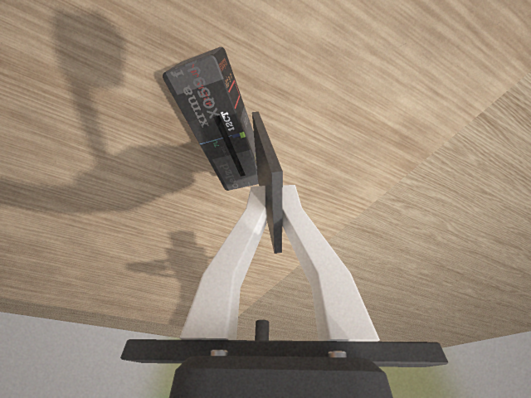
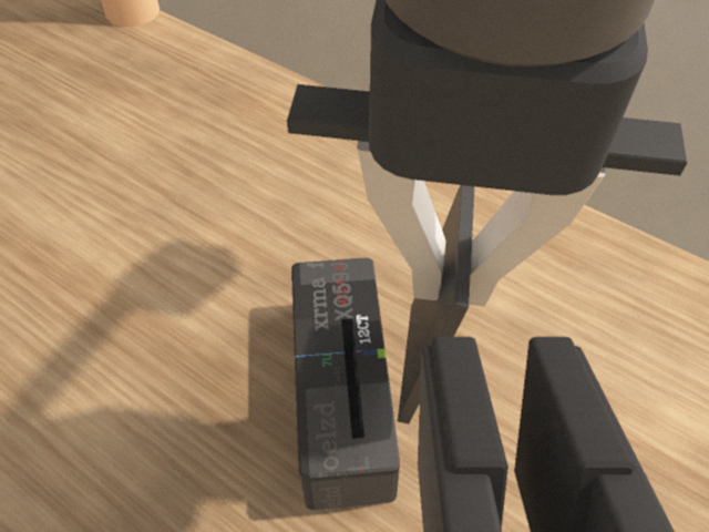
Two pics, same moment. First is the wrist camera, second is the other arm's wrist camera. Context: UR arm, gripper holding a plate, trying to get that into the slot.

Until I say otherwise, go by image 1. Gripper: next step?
Tilt the plate's rear end 9 degrees left and 5 degrees to the far side, pivoting on its leading end. Roll it 14 degrees counterclockwise, as seen from its rear end. Move the plate 22.9 mm left and 11.7 mm to the far side. Then guide it straight in.
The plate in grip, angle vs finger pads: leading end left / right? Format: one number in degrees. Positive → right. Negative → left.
-10
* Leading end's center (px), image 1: x=258, y=149
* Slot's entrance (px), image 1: x=231, y=149
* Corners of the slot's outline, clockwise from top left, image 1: x=212, y=116, x=219, y=115, x=245, y=175, x=240, y=176
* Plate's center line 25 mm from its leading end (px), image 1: x=262, y=164
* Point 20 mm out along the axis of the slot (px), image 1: x=227, y=161
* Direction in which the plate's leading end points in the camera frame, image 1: [-0.14, -0.64, 0.75]
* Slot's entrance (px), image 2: x=352, y=374
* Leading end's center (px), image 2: x=409, y=361
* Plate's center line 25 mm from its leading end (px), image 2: x=424, y=329
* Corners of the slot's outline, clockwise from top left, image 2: x=341, y=319, x=352, y=318, x=365, y=437, x=351, y=439
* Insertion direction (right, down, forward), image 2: [0.00, 0.63, 0.78]
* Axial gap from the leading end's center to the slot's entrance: 9.9 mm
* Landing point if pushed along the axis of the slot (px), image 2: x=408, y=372
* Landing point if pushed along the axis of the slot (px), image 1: x=258, y=143
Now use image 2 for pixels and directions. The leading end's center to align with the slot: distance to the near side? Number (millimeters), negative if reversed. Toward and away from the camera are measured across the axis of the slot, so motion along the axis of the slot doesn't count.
+2.2
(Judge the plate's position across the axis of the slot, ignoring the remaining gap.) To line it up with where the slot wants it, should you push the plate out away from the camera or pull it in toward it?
Pull in
